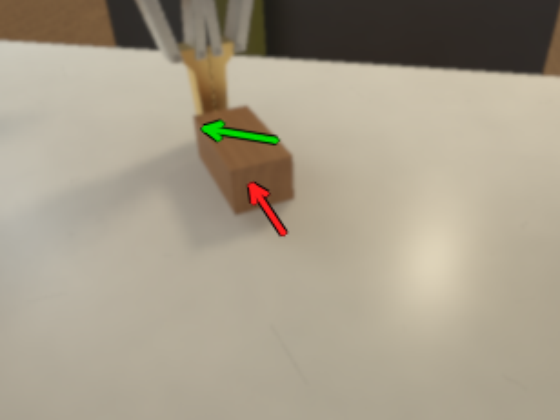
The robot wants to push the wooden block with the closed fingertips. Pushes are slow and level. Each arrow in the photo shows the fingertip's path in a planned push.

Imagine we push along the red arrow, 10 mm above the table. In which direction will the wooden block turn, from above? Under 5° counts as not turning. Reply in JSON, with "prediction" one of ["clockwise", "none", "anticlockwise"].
{"prediction": "none"}
